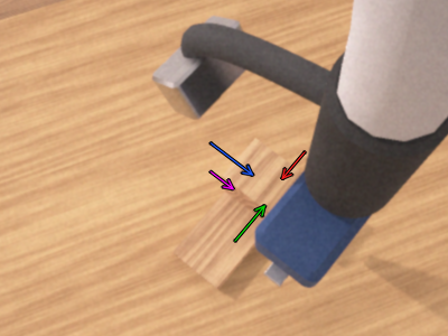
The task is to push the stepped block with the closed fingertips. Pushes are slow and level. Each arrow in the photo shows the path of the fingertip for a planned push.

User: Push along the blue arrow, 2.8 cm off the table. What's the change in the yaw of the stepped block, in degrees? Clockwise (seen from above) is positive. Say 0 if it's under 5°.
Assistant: 16
